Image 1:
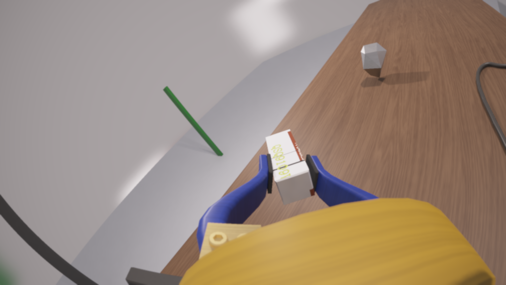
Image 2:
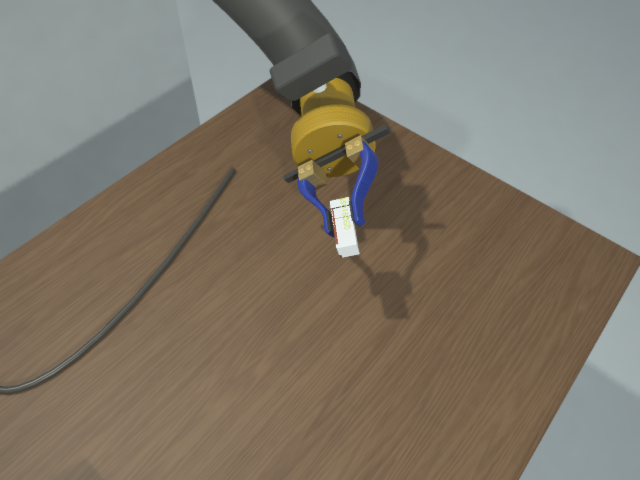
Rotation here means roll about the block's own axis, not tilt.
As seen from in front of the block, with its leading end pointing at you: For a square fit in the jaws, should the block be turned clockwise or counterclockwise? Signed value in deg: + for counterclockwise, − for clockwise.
+21
